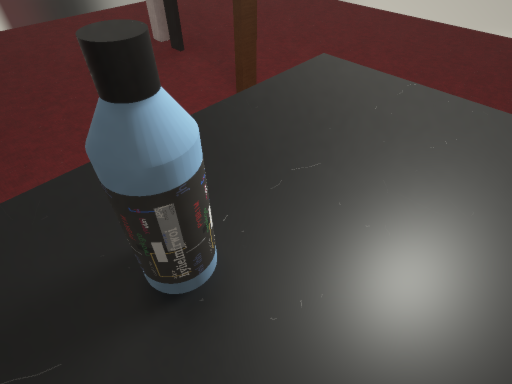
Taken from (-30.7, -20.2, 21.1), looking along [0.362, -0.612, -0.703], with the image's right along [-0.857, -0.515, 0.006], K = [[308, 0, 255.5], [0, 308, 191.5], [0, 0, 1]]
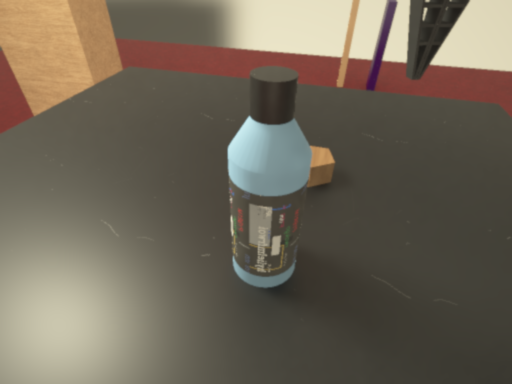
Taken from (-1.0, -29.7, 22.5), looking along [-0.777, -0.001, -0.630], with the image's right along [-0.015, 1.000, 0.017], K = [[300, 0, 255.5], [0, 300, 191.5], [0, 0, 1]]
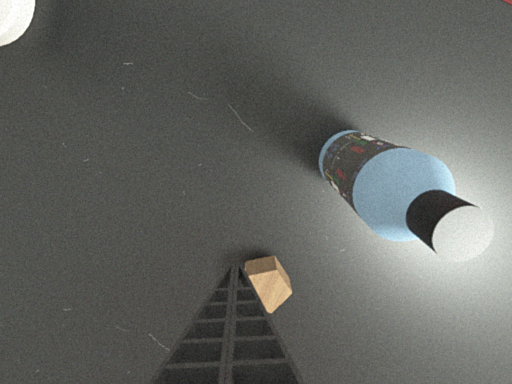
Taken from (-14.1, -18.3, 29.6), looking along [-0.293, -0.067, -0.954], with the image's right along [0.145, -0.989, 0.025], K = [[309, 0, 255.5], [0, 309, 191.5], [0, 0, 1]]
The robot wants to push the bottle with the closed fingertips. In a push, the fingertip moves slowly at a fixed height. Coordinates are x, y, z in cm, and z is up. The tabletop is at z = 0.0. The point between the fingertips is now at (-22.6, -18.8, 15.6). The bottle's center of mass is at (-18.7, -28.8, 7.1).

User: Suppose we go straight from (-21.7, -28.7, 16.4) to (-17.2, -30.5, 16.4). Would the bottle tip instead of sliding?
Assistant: Yes
